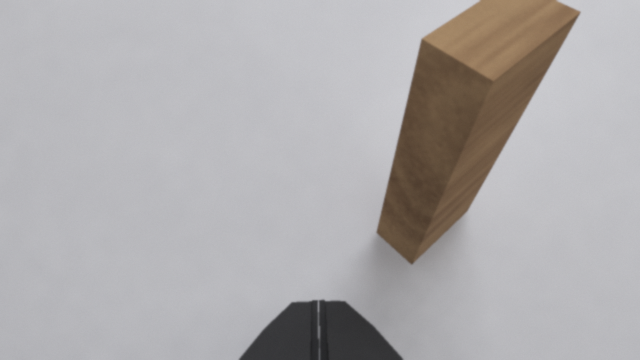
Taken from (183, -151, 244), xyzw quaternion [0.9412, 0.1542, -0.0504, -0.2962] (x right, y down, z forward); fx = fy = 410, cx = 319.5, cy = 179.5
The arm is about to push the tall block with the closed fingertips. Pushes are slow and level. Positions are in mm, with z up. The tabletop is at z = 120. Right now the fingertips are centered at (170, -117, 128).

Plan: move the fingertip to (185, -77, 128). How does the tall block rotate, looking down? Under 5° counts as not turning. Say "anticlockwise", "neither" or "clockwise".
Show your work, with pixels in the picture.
The push goes from (318, 308) to (401, 206).
In the picture, it goes mostly up.
The center of mass is at (451, 151). Projected to the push's height, it's at (427, 209).
The push's line passes left of the center of mass.
Pushing up, left of the center of mass, turns it clockwise.
Answer: clockwise
